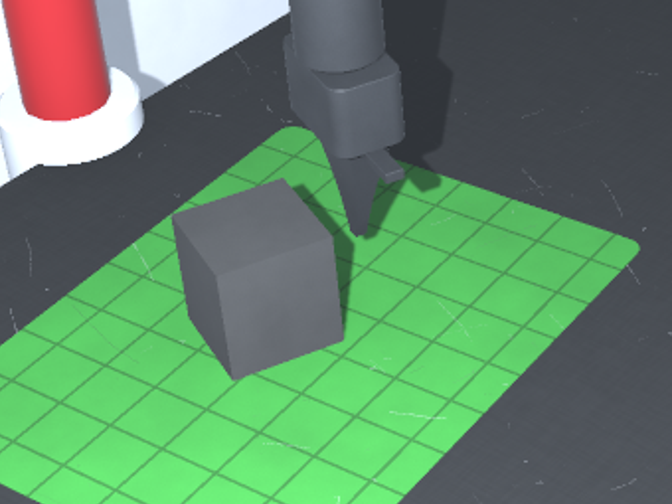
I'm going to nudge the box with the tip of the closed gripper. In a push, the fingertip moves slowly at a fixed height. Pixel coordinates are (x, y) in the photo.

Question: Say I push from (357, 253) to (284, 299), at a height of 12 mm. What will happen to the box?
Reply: It slides along with almost no turn.
